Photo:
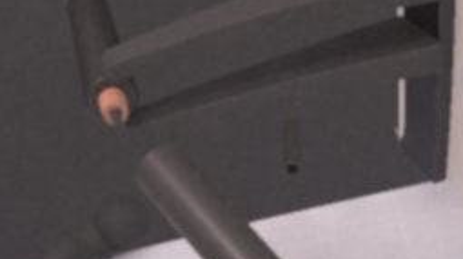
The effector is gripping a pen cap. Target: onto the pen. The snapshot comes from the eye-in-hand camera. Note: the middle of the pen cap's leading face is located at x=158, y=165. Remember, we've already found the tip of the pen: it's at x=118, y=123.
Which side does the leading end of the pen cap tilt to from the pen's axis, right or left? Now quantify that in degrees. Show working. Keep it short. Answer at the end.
Leading end at x=158, y=165
20 mm back along its center line: x=208, y=223
If it were straight, that would be at x=176, y=218
The difference has a component of 30.9 px right
At about 4.85 px/mm, that's 30.9 / 4.85 = 6.4 mm
Its tail end leans asin(6.4 / 20) = 19° that way, so its leading end points left
Final answer: left, 19°
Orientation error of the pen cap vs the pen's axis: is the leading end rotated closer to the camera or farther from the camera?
closer
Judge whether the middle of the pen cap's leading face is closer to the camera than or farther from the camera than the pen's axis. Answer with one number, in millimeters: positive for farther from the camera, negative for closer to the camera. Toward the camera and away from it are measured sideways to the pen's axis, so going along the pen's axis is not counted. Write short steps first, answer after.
Leading end at x=158, y=165, pen at x=118, y=123
Gap along the axis ≈ 28.9 mm
Pushed straight on, it lands at x=138, y=105
Its miss has a component of 10.8 px closer to the camera
Scale that way ≈ 3.26 px/mm
Offset = 10.8 / 3.26 = 3.3 mm
Final answer: -3.3
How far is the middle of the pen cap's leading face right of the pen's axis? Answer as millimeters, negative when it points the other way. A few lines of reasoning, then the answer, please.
Leading end at x=158, y=165, pen at x=118, y=123
Gap along the axis ≈ 28.9 mm
Pushed straight on, it lands at x=138, y=105
Its miss has a component of 23.8 px right
Scale that way ≈ 3.82 px/mm
Offset = 23.8 / 3.82 = 6.2 mm
Final answer: 6.2
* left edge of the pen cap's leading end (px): x=135, y=179
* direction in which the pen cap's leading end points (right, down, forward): [-0.58, -0.70, 0.42]
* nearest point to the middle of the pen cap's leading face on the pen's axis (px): x=135, y=184
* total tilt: 24°
